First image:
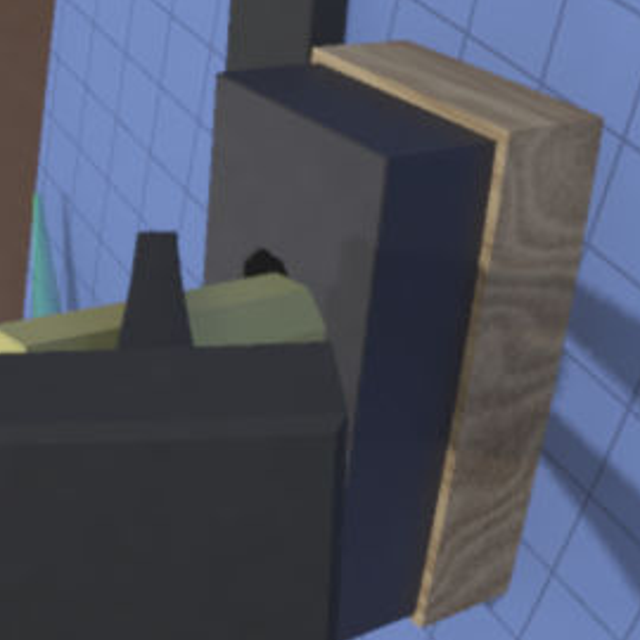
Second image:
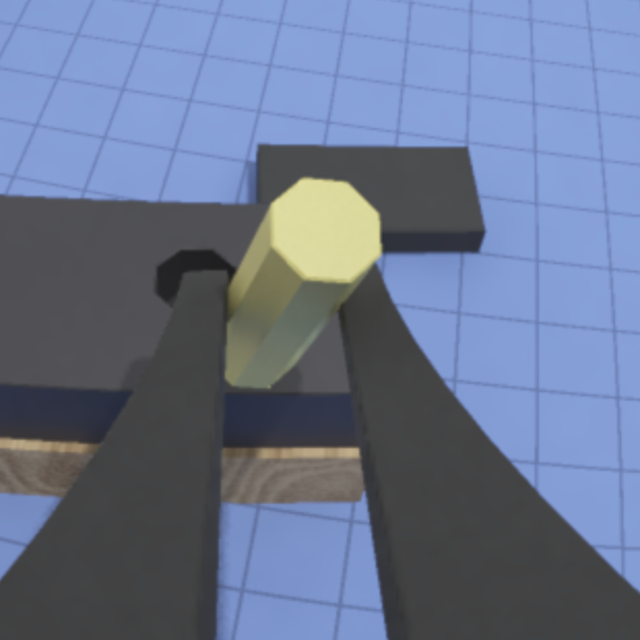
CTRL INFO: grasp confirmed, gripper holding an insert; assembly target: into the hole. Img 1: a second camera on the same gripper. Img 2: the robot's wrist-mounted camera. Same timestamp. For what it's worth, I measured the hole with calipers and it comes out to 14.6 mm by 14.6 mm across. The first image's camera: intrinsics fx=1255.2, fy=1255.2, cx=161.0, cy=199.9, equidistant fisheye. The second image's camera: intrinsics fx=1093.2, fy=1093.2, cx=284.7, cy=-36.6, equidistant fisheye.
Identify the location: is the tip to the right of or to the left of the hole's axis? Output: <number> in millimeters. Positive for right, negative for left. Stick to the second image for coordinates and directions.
9.6
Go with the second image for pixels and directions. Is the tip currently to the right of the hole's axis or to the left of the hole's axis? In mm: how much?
Right, 9.6 mm
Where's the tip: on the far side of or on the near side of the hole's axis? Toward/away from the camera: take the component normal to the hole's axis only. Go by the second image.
Near side
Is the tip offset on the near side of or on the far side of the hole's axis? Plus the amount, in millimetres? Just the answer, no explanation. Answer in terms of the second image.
Near side, 23.2 mm
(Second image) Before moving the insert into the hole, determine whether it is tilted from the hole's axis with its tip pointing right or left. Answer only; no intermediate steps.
Left
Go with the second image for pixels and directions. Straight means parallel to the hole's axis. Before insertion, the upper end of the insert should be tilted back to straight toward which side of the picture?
Left
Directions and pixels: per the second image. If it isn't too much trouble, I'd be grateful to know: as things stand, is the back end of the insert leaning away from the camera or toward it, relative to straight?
Toward
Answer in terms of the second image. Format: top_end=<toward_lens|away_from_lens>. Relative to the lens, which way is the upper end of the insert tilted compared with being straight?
top_end=toward_lens
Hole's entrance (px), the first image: (266, 298)
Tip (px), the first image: (283, 328)
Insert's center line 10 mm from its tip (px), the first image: (232, 340)
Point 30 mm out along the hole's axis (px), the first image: (91, 334)
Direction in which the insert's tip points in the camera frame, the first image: [0.70, -0.08, 0.71]
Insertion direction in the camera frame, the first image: [0.87, -0.14, 0.47]
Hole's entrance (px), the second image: (196, 279)
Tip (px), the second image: (250, 347)
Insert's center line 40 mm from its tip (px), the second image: (312, 251)
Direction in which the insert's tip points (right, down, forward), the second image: [-0.22, 0.61, 0.76]
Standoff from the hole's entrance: 13.9 mm
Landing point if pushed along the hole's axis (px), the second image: (246, 391)
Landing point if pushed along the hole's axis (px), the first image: (366, 308)
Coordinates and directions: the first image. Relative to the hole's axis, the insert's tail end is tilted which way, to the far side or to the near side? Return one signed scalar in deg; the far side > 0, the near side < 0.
-17
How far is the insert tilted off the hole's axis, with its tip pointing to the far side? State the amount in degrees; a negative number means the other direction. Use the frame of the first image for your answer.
17
